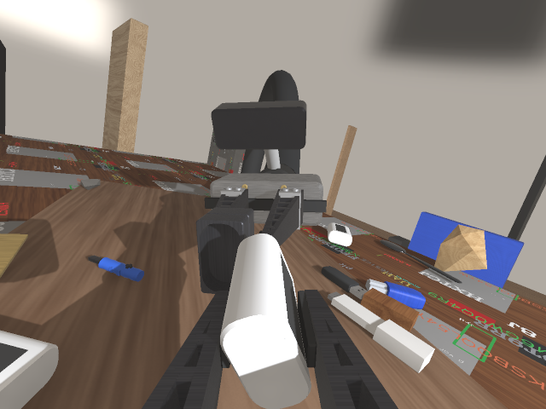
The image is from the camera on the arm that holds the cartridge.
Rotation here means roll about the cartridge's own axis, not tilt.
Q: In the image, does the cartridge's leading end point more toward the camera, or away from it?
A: away

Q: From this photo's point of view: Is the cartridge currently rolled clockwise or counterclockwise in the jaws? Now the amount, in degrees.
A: 20° counterclockwise
